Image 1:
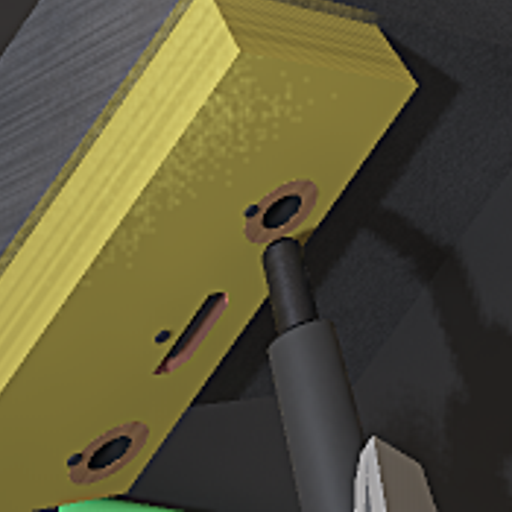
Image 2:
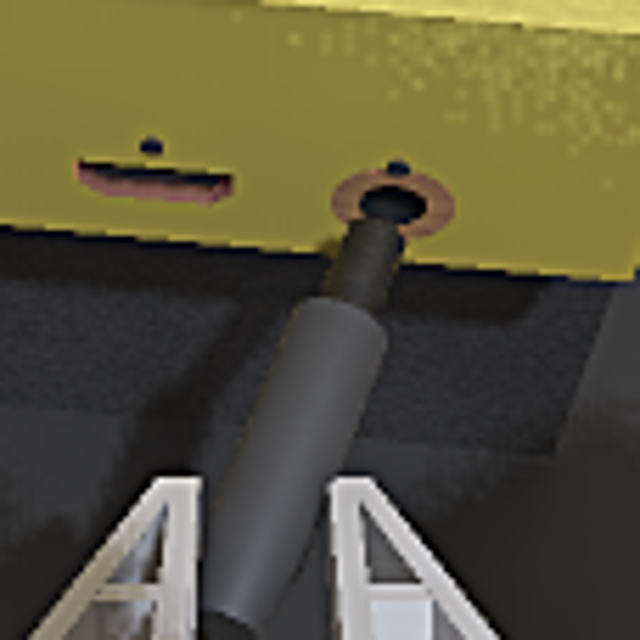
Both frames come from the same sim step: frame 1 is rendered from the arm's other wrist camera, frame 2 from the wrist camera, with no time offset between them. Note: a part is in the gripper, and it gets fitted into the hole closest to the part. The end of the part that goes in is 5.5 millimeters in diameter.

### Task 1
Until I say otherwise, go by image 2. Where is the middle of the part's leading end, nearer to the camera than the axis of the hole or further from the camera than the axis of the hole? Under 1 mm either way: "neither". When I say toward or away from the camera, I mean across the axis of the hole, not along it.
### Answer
Nearer

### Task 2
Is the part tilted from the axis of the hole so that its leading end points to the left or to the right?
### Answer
Right

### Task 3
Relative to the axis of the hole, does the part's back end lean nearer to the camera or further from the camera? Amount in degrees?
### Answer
Nearer, 1°

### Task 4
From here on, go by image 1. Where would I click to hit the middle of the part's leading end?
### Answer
(279, 244)

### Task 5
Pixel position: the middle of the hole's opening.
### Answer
(281, 211)

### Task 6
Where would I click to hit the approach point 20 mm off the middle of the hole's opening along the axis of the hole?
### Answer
(349, 354)

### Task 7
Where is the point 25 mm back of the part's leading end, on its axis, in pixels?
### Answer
(335, 478)

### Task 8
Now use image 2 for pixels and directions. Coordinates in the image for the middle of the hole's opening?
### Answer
(393, 205)

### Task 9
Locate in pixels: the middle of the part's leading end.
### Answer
(379, 229)

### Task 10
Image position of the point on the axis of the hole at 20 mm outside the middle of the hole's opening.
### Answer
(376, 397)

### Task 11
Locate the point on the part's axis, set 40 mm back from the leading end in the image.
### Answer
(224, 619)

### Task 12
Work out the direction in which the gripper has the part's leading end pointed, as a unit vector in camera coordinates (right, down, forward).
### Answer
[0.34, -0.85, 0.39]

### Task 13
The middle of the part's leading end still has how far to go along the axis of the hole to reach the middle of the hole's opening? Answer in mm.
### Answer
4.1 mm

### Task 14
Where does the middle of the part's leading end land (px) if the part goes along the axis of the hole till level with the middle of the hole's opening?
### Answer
(382, 191)

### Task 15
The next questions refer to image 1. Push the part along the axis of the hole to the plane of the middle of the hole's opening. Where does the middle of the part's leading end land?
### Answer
(267, 217)
